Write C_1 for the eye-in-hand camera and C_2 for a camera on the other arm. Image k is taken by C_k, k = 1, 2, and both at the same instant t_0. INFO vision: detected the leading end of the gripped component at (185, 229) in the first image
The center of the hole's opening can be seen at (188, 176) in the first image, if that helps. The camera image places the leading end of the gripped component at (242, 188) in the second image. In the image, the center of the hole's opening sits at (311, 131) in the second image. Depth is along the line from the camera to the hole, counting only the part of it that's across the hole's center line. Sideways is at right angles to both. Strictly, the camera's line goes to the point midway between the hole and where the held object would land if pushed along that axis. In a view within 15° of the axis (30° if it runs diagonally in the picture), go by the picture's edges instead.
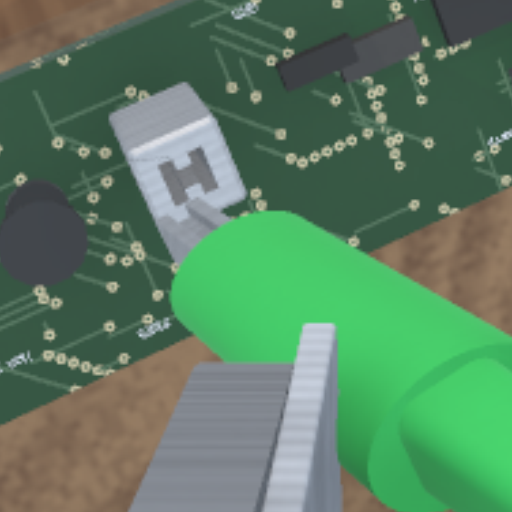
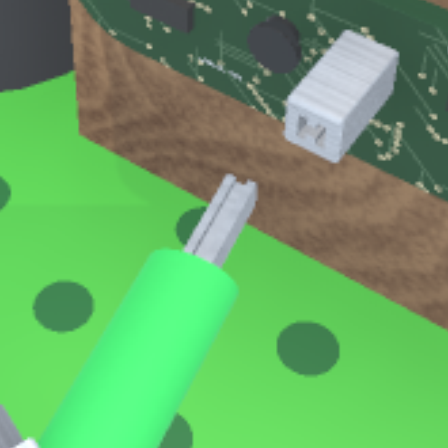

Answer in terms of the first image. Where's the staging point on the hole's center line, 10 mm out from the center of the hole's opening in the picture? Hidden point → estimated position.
(208, 209)
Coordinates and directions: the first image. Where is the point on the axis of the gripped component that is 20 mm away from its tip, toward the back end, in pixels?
(279, 295)
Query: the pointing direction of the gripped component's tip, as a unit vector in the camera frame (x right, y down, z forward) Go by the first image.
[-0.45, -0.12, 0.89]
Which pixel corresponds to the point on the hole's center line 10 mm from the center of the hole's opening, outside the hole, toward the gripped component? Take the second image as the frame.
(267, 184)
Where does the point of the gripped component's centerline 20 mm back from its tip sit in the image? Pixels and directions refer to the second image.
(167, 321)
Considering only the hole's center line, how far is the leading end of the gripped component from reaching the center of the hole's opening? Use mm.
12 mm
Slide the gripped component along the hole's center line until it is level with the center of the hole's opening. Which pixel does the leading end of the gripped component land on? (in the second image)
(295, 124)
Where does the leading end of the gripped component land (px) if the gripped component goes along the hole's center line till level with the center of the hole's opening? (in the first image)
(163, 187)
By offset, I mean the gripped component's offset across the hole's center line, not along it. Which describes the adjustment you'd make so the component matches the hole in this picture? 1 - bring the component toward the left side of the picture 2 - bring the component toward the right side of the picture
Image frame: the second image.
2
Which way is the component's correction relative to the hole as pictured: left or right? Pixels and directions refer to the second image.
Right
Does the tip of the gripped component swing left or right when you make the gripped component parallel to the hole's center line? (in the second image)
Right
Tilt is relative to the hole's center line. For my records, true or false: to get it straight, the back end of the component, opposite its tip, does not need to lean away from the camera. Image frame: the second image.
False
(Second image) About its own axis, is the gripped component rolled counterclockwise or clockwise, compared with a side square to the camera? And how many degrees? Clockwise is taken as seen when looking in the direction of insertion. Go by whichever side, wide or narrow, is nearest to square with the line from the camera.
Unclear from this view: probably between 11.0 degrees counterclockwise and 46.0 degrees counterclockwise. I'd look again from closer, or from another side.
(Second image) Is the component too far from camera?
Yes
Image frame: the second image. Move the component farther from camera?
No
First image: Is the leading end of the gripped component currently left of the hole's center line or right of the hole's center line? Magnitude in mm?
2 mm left
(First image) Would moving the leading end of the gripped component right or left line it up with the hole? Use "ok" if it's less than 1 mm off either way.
Right
